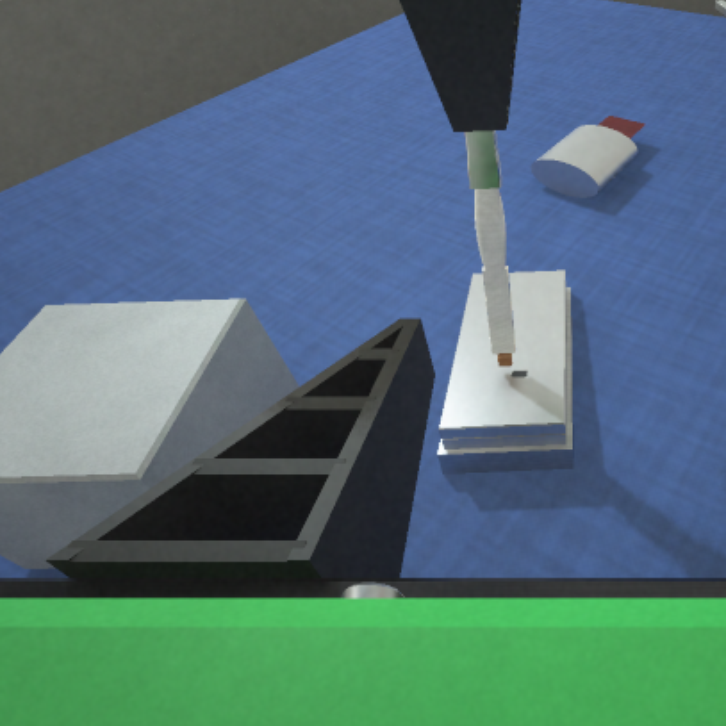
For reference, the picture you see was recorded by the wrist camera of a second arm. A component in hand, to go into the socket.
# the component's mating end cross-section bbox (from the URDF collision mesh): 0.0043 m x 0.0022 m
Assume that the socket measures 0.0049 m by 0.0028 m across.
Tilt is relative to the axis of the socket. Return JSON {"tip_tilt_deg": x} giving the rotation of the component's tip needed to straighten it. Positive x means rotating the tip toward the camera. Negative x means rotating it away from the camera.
{"tip_tilt_deg": -11}

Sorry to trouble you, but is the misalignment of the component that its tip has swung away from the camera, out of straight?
No

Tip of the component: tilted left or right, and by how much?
Left by 3°

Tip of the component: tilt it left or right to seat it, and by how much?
Right by 3°

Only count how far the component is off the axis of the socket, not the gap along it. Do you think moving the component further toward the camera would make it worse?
No

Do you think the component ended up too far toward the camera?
No

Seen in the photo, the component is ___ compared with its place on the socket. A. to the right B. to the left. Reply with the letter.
B

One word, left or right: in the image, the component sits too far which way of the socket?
left
